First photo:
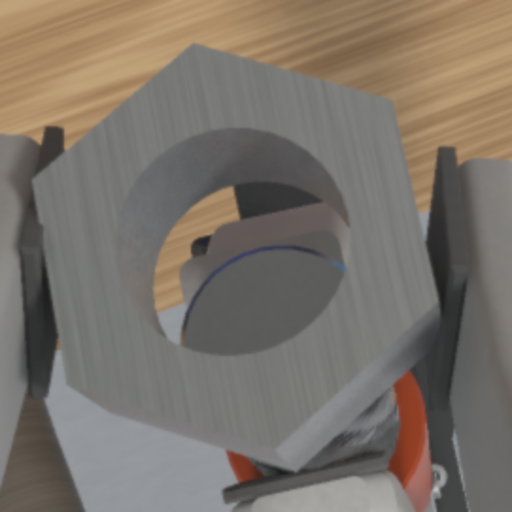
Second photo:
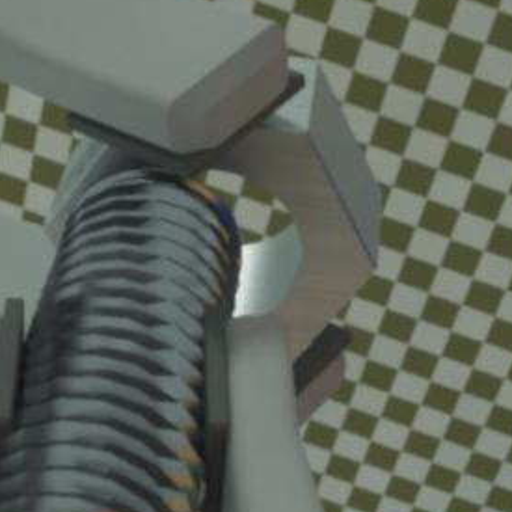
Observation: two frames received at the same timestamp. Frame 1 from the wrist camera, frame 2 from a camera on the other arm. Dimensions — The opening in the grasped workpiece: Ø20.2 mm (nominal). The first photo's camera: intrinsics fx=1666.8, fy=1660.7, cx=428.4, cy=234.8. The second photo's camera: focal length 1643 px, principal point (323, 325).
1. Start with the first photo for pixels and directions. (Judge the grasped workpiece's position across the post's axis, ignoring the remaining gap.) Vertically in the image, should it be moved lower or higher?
Lower
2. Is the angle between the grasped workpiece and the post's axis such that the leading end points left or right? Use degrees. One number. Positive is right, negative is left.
1
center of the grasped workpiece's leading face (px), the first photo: (258, 283)
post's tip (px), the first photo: (279, 341)
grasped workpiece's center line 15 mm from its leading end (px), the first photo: (236, 245)
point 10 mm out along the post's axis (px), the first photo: (268, 321)
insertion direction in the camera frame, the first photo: [0.01, 0.25, 0.97]
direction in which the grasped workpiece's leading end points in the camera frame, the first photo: [0.03, 0.25, 0.97]
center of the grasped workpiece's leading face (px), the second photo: (209, 250)
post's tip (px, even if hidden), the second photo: (155, 240)
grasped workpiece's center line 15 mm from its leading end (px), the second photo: (224, 182)
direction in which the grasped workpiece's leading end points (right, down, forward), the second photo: [-0.06, 0.57, -0.82]
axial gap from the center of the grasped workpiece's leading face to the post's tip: 0.05 cm
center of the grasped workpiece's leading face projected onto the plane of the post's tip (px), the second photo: (209, 253)
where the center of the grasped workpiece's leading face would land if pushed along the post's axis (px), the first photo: (259, 284)
